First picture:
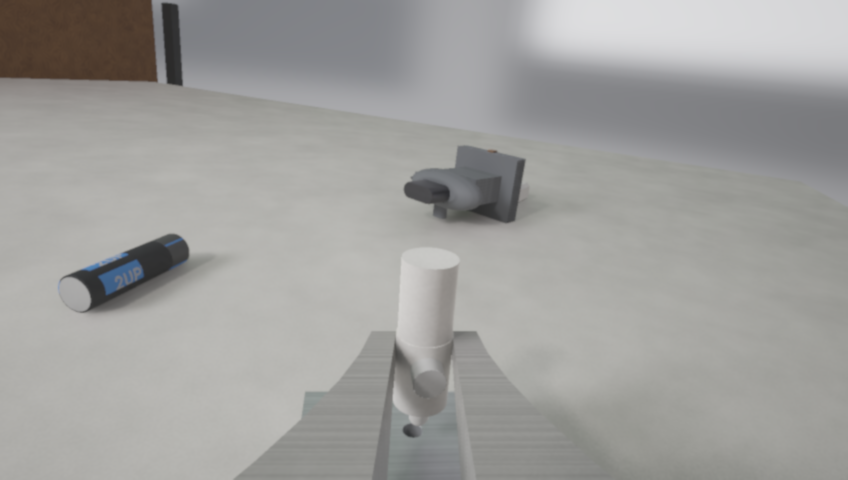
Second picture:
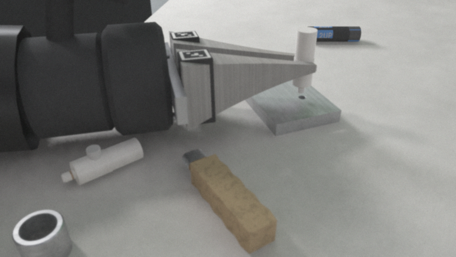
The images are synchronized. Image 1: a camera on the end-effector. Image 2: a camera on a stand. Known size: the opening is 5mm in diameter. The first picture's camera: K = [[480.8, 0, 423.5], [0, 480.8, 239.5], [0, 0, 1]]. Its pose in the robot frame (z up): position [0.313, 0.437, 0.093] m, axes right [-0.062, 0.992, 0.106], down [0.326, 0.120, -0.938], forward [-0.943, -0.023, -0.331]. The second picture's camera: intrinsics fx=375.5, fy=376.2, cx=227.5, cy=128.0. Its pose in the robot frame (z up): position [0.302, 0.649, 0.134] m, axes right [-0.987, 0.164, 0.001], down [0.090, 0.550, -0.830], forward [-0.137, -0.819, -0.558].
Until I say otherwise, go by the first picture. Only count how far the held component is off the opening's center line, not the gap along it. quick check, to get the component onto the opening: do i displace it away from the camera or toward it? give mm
away from the camera, 2 mm

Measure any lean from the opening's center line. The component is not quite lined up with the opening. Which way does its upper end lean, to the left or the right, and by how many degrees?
To the left, 2.3°

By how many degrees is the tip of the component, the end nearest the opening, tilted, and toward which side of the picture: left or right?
2.3° to the right

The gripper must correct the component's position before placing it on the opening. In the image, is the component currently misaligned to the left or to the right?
To the right

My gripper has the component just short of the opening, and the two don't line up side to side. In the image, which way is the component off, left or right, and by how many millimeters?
Right, 1 mm
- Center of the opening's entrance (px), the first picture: (412, 430)
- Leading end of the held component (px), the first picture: (418, 420)
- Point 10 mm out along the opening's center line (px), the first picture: (416, 396)
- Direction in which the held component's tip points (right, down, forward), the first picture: [-0.07, 0.94, 0.33]
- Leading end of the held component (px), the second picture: (300, 92)
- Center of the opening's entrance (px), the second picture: (302, 97)
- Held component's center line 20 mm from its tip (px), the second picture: (303, 64)
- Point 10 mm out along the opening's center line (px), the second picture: (303, 84)
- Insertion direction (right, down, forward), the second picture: [0.00, 0.83, 0.56]
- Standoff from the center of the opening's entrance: 5 mm
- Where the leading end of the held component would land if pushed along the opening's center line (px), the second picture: (300, 98)
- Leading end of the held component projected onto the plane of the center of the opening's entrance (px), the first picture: (416, 435)

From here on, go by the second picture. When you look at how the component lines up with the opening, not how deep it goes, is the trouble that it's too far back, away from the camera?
No

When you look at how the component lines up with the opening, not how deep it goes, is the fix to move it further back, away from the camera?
Yes

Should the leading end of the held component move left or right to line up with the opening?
Right

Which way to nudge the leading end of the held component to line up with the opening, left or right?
Right
